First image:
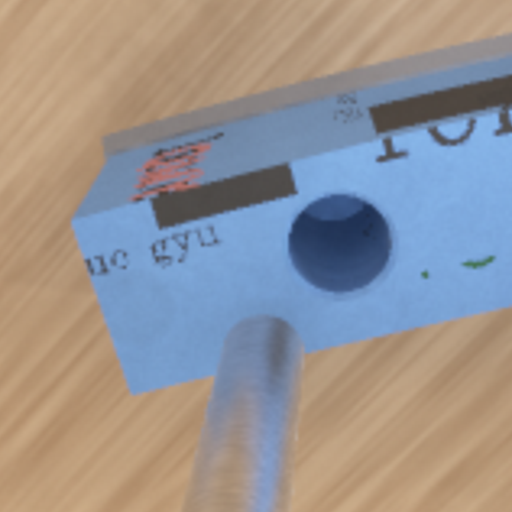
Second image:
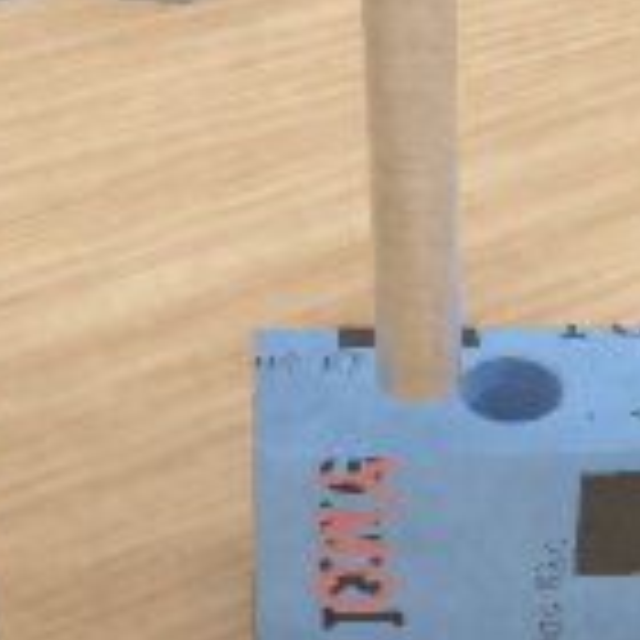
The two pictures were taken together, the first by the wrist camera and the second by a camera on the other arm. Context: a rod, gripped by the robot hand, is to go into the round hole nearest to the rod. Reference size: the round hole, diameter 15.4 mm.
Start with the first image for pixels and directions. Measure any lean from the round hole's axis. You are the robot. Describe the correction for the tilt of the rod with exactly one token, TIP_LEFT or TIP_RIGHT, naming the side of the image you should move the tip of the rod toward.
TIP_LEFT
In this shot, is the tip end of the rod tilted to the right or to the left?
It's tilted to the right.
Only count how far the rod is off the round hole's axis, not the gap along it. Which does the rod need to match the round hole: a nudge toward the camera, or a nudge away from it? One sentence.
It needs a nudge toward the camera.
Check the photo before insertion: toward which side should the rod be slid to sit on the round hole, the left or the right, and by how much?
The right, 12 mm
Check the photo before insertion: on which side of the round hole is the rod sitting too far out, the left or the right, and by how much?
The left, 12 mm
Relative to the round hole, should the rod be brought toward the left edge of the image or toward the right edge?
It should be brought toward the right edge.
